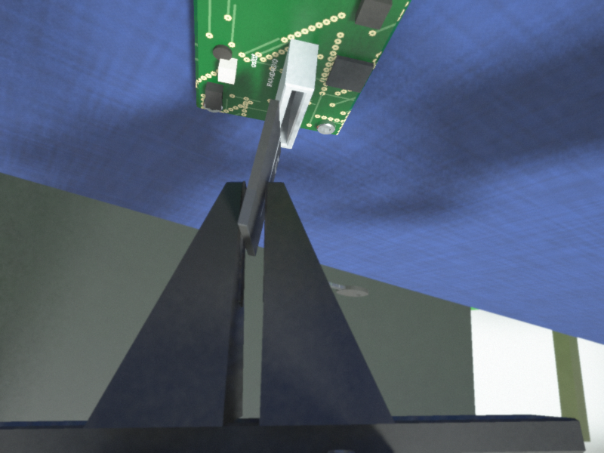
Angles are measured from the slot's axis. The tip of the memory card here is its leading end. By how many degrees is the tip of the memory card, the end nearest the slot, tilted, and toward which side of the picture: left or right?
6° to the right
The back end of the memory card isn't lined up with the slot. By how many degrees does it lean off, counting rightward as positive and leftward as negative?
-6°
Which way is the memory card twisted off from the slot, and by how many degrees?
Counterclockwise, 10°
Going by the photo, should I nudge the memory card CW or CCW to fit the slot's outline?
Nudge it 10° CW.
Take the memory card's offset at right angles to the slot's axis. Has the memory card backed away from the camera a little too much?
No
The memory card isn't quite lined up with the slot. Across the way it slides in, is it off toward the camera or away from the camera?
toward
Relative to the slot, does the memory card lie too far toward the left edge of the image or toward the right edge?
It lies too far toward the left edge.
